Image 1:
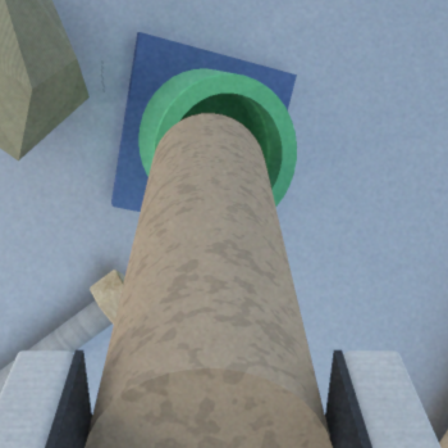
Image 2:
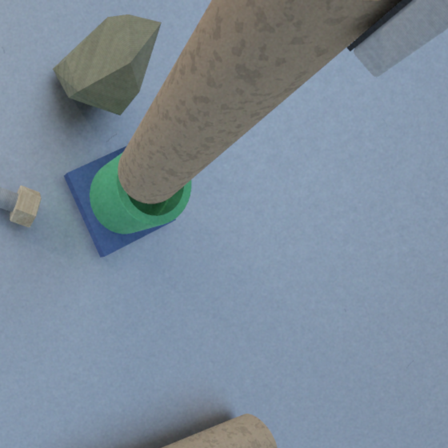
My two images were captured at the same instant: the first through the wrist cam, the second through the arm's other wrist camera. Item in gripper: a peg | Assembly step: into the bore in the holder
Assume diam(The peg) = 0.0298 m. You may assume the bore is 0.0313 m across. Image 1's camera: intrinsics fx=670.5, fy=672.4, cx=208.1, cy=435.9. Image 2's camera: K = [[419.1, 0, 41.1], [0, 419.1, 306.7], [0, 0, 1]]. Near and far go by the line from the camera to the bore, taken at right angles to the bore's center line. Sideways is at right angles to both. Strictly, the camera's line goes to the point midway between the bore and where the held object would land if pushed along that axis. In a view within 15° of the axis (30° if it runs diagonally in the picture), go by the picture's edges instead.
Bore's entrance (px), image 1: (226, 158)
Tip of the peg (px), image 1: (208, 175)
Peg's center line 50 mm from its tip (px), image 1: (208, 249)
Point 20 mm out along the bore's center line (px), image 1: (244, 170)
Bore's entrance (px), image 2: (155, 182)
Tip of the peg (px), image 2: (150, 170)
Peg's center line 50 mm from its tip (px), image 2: (195, 116)
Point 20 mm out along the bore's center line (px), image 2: (179, 170)
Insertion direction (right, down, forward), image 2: [-0.26, -0.04, 0.97]
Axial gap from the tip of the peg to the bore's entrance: 0.0072 m
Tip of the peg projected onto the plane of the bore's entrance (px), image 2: (142, 175)
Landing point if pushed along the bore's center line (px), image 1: (203, 171)

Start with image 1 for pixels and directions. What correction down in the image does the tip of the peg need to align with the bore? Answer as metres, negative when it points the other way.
-0.0031

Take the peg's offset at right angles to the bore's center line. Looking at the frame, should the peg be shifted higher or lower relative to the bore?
Higher

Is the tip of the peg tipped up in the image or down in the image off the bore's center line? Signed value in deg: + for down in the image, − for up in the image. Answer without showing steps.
-7

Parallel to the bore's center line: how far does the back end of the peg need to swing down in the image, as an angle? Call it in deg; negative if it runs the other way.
-7

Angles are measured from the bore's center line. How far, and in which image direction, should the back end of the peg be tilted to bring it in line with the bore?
11° to the right
